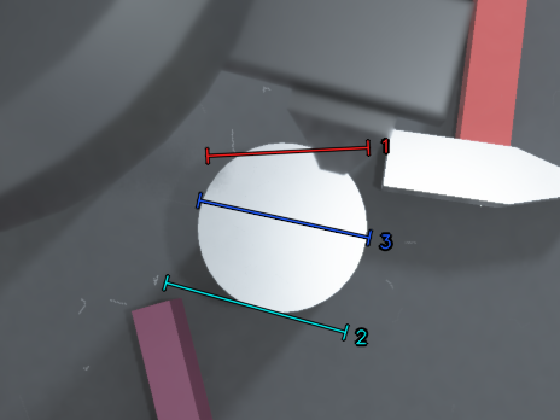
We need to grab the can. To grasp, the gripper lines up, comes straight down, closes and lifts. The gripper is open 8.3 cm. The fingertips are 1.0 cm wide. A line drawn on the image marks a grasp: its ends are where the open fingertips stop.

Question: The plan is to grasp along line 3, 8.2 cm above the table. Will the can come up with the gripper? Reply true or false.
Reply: true
